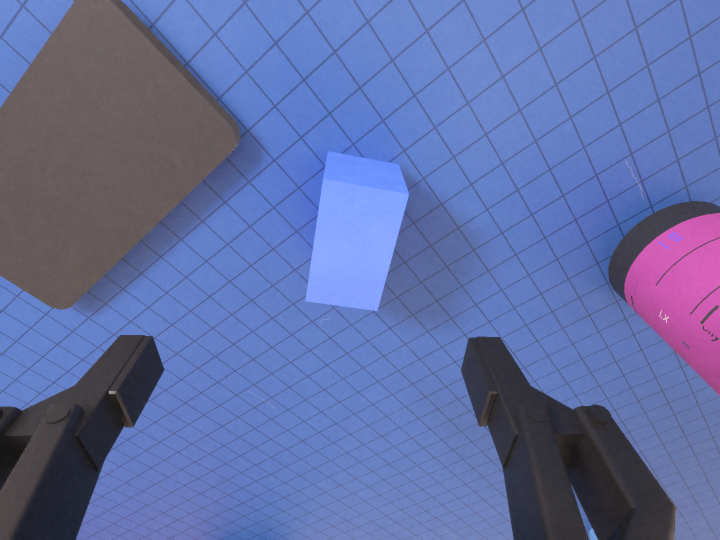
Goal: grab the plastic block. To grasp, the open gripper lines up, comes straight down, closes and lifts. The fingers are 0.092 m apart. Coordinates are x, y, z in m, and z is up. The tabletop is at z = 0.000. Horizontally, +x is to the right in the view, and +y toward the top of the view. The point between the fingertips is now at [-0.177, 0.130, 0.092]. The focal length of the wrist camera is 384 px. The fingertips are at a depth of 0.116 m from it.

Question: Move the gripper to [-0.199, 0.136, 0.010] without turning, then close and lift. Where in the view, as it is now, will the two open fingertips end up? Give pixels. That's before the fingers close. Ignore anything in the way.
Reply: [181, 218] and [376, 221]

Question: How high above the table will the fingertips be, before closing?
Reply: 0.010 m

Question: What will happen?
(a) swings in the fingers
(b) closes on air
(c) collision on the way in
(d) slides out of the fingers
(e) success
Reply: c

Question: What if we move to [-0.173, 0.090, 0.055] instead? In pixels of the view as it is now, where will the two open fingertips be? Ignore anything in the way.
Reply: [229, 357] and [438, 358]

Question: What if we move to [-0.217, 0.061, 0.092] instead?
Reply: [106, 481] and [340, 479]

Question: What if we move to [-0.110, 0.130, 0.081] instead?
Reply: [380, 326] and [655, 328]

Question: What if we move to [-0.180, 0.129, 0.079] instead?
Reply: [167, 325] and [446, 327]
